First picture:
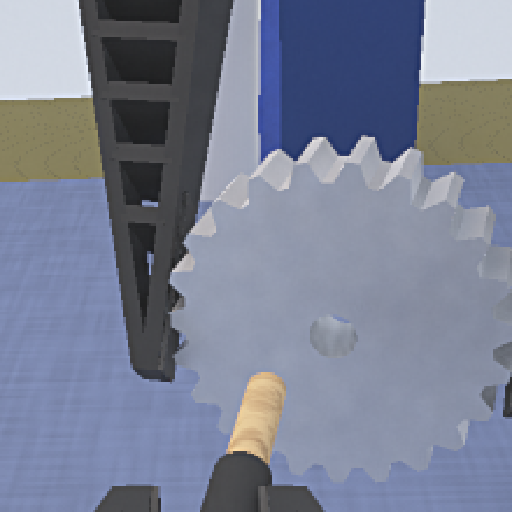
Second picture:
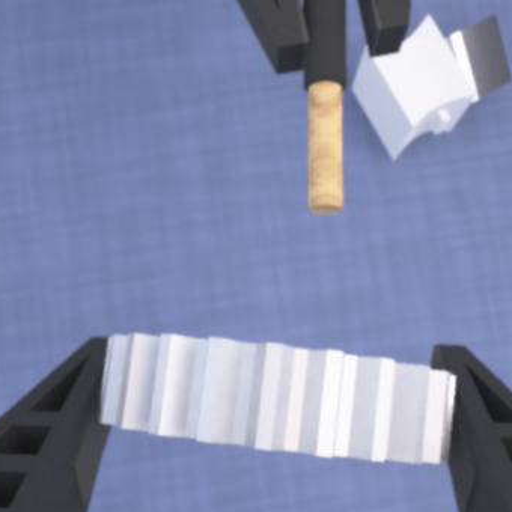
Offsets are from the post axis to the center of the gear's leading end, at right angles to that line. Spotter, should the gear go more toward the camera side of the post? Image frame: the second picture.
Yes
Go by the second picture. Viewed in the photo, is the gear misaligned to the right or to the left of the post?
Left
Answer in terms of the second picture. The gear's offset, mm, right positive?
-6.9 mm
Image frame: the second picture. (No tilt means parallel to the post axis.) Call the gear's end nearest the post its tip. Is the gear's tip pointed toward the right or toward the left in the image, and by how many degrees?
Toward the right, 6°
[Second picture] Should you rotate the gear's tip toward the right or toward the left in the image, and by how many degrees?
Toward the left, 6°
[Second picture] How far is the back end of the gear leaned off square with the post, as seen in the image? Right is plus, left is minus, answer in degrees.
-6°
